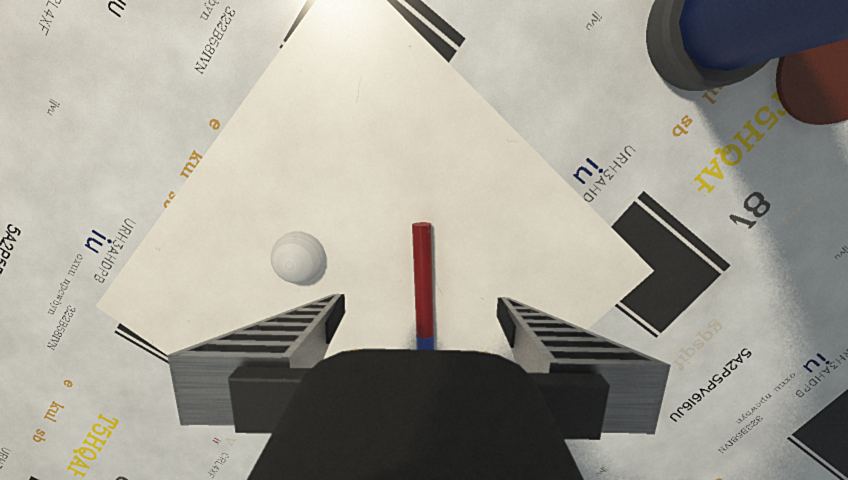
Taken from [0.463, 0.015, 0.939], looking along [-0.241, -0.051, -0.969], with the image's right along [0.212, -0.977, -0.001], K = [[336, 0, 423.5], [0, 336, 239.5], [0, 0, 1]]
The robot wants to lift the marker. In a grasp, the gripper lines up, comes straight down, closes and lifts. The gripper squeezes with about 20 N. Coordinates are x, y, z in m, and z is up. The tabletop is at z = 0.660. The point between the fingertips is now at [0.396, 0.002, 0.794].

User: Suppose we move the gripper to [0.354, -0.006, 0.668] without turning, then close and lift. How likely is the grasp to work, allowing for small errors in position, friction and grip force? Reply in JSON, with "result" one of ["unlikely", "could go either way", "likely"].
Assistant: {"result": "could go either way"}

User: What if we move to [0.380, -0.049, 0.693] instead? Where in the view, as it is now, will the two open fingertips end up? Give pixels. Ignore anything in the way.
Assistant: [436, 279] and [527, 281]

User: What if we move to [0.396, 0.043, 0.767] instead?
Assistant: [281, 266] and [413, 269]

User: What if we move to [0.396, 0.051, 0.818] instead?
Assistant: [206, 305] and [388, 309]

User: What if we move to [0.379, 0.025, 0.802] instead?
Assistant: [283, 335] and [440, 339]

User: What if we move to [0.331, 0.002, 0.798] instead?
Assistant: [323, 424] and [464, 427]

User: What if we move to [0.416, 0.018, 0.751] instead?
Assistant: [340, 235] and [463, 238]

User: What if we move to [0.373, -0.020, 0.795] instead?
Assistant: [382, 356] and [528, 358]

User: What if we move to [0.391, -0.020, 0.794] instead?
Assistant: [389, 322] and [538, 325]
